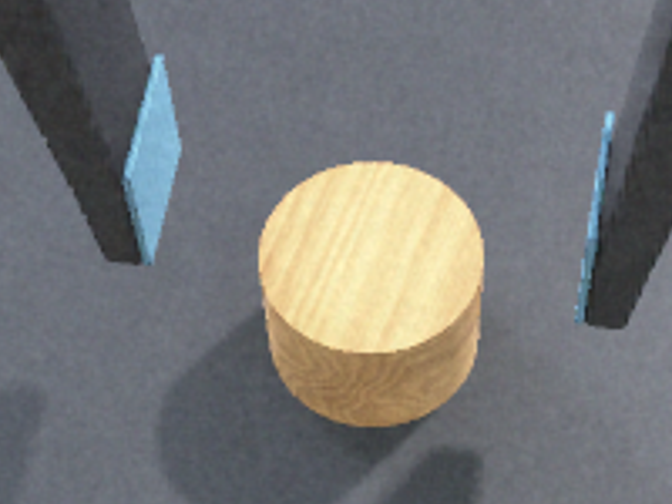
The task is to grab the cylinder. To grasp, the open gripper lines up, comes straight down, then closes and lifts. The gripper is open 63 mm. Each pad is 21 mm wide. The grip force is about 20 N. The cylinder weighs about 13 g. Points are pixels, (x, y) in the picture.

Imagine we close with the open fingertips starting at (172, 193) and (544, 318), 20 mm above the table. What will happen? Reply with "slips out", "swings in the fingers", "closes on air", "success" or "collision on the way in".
success
